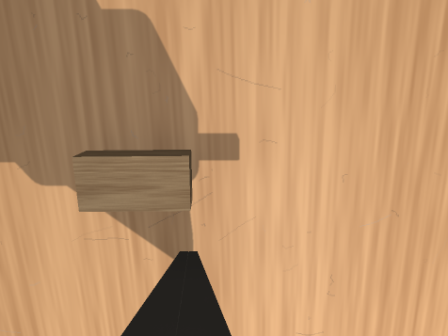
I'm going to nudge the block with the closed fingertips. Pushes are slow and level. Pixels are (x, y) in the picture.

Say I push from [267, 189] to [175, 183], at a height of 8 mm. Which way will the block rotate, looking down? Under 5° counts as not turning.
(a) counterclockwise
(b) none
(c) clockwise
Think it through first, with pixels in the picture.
In the picture, it goes mostly left.
The center of mass is at [136, 179].
The push's line passes through the center of mass.
Pushing left, through the center of mass, slides it with almost no turn.
Answer: b
